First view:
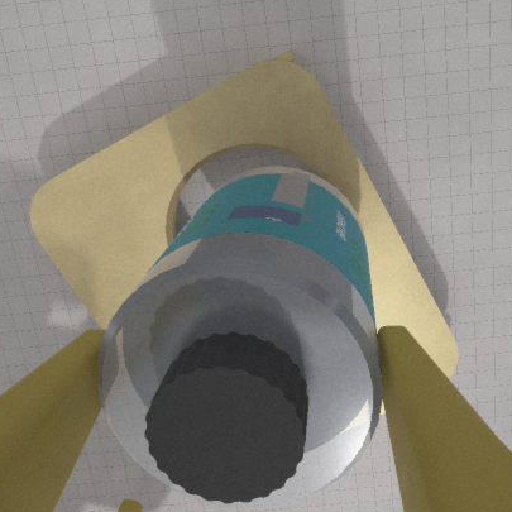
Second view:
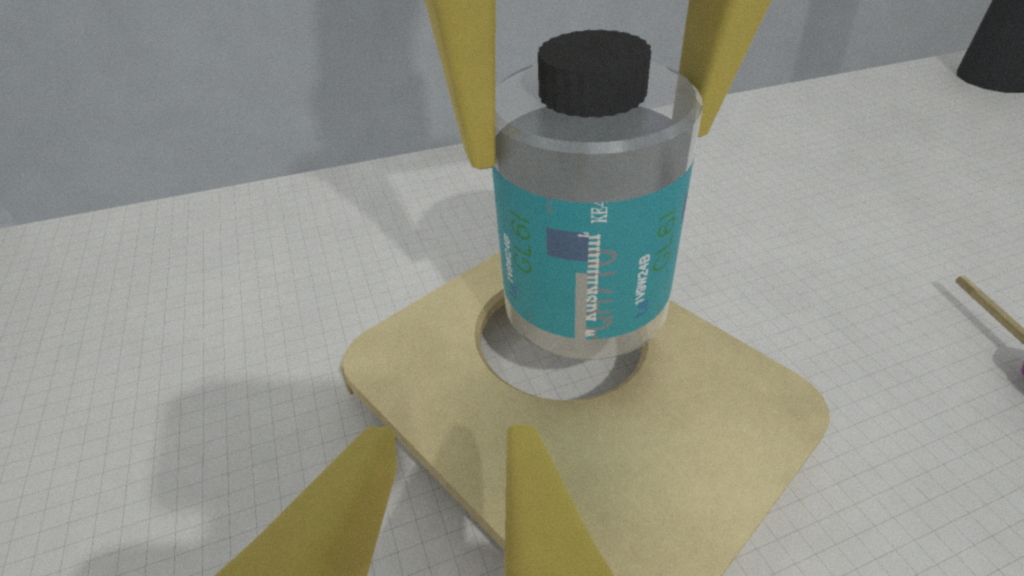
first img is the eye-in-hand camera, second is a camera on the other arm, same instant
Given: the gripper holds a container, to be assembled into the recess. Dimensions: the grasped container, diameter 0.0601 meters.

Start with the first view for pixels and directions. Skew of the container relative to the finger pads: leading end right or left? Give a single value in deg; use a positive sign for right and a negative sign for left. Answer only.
+4
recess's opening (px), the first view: (257, 233)
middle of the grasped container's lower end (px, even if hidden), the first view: (279, 249)
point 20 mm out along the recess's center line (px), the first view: (252, 254)
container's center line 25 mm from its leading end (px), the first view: (270, 280)
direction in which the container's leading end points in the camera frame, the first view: [0.06, -0.28, 0.96]
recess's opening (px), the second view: (560, 331)
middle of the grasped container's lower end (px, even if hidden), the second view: (585, 301)
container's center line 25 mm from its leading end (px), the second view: (587, 250)
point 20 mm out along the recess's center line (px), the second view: (564, 293)
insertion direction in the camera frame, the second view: [0.00, 0.75, 0.67]
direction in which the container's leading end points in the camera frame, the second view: [0.06, 0.73, 0.68]
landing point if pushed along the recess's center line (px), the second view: (582, 328)
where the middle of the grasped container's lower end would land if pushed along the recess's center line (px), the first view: (280, 235)
